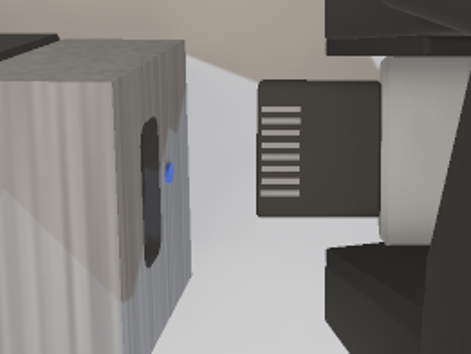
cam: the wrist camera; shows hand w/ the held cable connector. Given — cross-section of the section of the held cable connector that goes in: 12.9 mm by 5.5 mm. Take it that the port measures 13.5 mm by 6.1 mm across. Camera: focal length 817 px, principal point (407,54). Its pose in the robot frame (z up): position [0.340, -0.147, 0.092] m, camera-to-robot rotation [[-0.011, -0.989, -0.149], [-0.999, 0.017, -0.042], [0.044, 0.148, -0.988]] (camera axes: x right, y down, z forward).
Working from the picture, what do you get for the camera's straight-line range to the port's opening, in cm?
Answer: 8.0 cm
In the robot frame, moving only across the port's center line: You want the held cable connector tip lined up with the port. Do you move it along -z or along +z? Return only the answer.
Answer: +z
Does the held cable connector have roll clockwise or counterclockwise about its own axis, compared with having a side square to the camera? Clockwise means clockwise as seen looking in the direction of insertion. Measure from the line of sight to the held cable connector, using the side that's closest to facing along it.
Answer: counterclockwise
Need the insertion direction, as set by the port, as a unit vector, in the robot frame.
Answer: [0.02, 1.00, 0.00]
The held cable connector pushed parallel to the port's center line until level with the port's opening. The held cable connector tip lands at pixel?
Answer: (159,147)
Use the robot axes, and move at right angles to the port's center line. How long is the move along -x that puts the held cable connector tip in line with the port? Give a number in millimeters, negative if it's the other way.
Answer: 3.3
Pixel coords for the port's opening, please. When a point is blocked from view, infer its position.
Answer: (151,191)
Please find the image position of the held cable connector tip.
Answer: (259,147)
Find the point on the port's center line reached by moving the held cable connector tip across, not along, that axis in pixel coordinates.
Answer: (255,191)
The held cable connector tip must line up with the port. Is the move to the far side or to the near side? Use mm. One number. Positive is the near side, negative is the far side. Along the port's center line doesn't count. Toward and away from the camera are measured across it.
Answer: 2.2
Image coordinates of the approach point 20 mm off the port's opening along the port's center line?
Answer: (369,191)
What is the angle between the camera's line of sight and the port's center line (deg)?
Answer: 75
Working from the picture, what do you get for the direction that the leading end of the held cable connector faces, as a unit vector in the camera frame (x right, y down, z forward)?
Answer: [-1.00, -0.01, -0.07]
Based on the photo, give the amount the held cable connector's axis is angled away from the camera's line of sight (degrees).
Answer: 84
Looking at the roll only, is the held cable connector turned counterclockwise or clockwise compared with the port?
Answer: clockwise
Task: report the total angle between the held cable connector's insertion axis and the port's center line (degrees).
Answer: 1
